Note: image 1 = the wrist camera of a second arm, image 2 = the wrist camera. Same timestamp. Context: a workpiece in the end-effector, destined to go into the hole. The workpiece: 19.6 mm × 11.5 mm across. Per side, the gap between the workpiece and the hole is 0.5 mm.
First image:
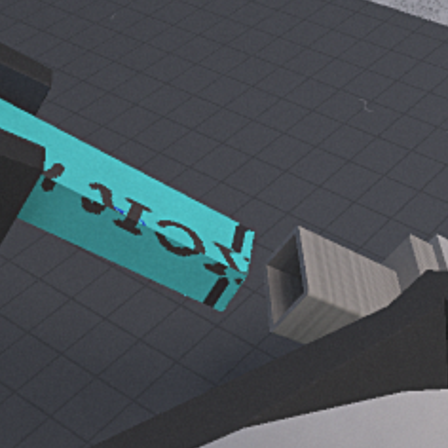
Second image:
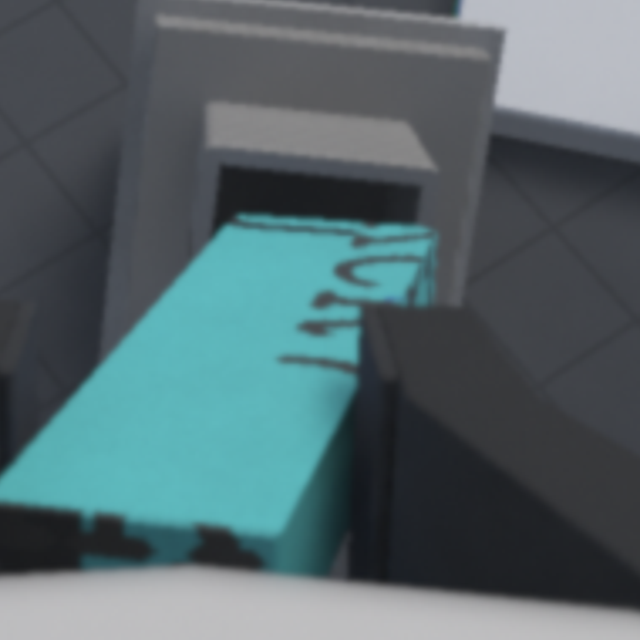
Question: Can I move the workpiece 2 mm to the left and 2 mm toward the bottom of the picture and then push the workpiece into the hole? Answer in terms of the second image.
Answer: Not yet. That move goes the wrong way. Swing the workpiece's tail end 13.5 degrees to the right and 3.5 degrees toward the top of the picture, pivoting on its leading end. Twist it 5.6 degrees clockwise, as seen from its tail end. Shift the workpiece 2 mm to the left and 2 mm toward the top of the picture. Then guide it straight in.
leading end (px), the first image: (239, 271)
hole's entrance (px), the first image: (284, 277)
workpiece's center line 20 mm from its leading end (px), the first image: (154, 229)
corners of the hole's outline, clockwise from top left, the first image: (295, 232), (304, 292), (273, 324), (266, 264)
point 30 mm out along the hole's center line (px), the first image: (164, 228)
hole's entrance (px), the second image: (312, 234)
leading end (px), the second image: (333, 278)
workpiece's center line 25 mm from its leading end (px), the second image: (281, 359)
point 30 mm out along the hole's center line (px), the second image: (330, 305)
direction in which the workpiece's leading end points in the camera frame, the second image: [0.31, -0.36, 0.88]
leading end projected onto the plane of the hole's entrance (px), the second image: (326, 254)
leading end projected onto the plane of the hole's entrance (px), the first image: (280, 287)

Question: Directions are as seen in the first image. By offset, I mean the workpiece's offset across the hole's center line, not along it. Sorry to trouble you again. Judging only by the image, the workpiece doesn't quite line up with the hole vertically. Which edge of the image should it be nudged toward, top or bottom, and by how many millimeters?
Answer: Top, 3 mm

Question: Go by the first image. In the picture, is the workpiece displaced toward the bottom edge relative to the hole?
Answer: Yes
